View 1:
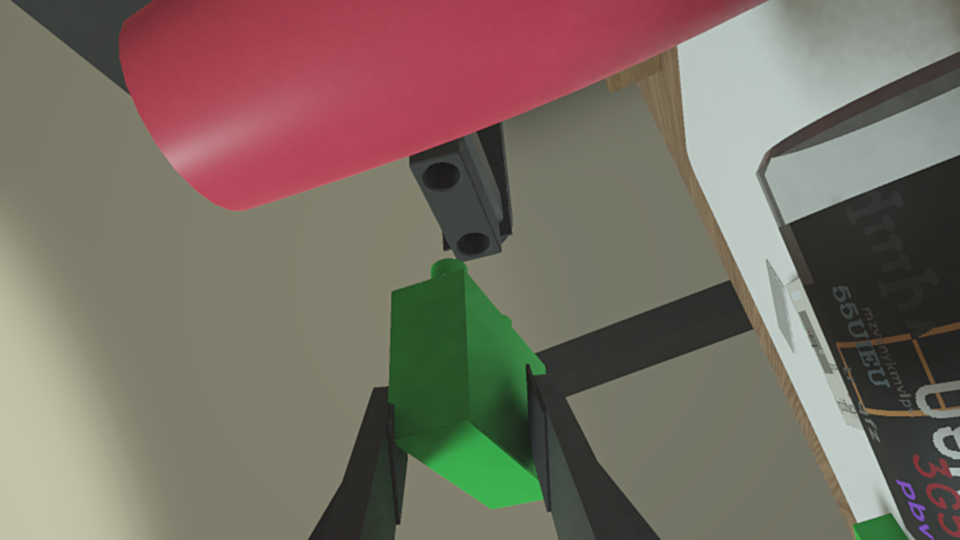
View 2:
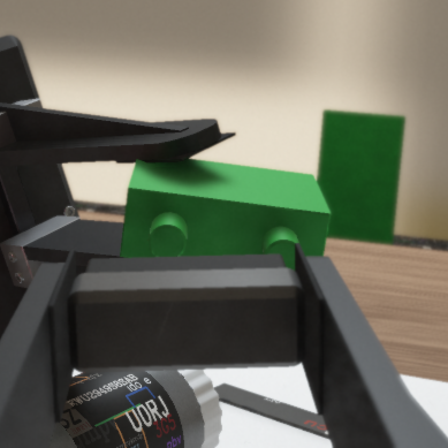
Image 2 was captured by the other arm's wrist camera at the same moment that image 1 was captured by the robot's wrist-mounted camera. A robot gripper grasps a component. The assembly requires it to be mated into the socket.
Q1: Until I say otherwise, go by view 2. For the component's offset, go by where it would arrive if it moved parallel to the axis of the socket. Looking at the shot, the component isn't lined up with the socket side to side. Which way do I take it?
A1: Left

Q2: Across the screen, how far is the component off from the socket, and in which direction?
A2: 9.3 mm to the right

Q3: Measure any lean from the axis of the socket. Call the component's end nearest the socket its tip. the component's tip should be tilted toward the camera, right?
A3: yes

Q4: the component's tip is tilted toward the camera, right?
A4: no

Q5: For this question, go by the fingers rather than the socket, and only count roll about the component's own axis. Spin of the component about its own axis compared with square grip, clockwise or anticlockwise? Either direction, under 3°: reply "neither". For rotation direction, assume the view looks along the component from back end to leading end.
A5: Anticlockwise

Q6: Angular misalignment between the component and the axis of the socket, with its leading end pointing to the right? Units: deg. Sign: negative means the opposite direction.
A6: -2.0

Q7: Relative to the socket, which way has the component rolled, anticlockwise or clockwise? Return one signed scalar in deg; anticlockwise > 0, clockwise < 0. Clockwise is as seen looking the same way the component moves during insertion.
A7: +8.6

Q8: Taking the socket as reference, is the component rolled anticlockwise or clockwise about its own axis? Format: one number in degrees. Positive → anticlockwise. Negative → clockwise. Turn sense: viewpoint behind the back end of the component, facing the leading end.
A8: +8.6
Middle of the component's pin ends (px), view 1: (473, 295)
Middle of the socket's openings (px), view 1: (459, 212)
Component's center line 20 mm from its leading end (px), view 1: (476, 365)
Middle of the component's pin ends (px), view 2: (225, 250)
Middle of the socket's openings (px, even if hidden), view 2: (186, 285)
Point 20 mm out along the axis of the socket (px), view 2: (185, 254)
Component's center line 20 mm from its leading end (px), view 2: (223, 222)
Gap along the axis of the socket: 20.4 mm
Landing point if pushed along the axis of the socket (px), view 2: (230, 282)
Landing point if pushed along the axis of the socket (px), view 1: (467, 235)
